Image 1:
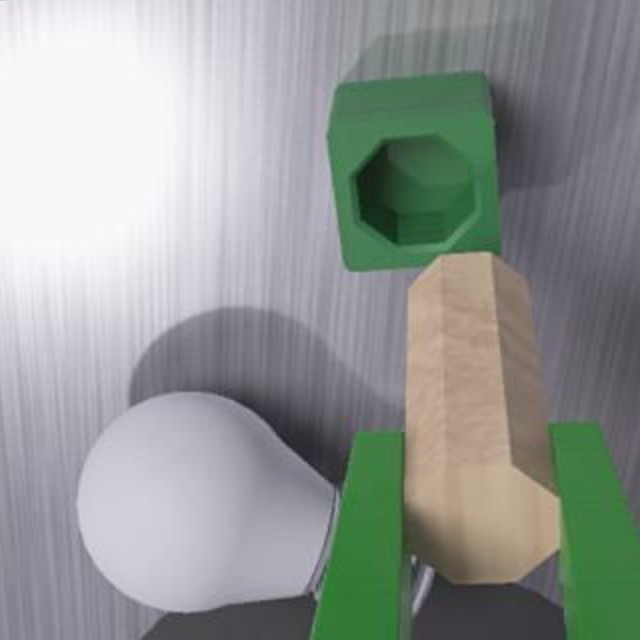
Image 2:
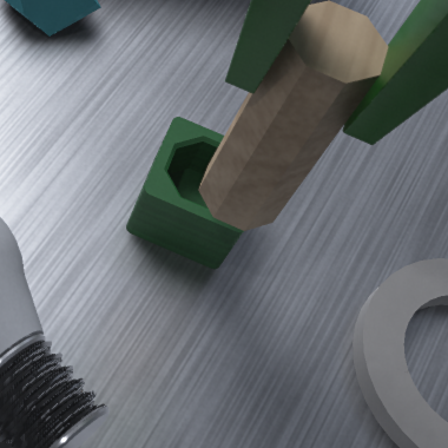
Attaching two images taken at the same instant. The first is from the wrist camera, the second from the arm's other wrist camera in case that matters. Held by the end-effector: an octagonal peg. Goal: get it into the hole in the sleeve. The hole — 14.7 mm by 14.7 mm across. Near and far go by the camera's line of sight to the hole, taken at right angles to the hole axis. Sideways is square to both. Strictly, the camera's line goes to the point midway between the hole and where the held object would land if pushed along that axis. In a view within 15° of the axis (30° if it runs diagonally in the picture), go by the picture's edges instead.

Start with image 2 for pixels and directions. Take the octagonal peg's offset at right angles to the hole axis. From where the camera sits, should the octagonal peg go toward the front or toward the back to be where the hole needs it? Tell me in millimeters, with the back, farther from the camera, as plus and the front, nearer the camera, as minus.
+9.2 mm
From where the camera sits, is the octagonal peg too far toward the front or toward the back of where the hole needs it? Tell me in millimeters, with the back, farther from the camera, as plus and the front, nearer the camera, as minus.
-9.2 mm
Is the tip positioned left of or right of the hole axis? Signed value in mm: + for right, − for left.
7.0
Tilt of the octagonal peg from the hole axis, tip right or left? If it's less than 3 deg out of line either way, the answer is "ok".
ok
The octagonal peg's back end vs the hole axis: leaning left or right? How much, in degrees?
0 deg
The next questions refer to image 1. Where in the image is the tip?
(468, 304)
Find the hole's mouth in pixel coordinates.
(415, 195)
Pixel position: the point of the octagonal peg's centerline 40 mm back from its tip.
(482, 521)
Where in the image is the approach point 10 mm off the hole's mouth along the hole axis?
(415, 232)
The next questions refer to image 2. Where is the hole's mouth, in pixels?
(208, 172)
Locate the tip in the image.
(240, 193)
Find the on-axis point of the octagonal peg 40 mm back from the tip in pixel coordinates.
(335, 44)
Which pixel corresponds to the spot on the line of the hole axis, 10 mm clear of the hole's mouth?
(224, 142)
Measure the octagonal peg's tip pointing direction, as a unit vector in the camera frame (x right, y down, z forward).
[-0.16, 0.50, 0.85]
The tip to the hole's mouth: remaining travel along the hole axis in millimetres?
10.7 mm
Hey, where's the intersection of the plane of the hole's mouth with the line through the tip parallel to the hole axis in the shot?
(220, 224)
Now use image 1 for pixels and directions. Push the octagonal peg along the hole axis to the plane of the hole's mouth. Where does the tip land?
(465, 262)
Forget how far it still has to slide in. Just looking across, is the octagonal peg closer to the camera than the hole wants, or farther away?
farther away
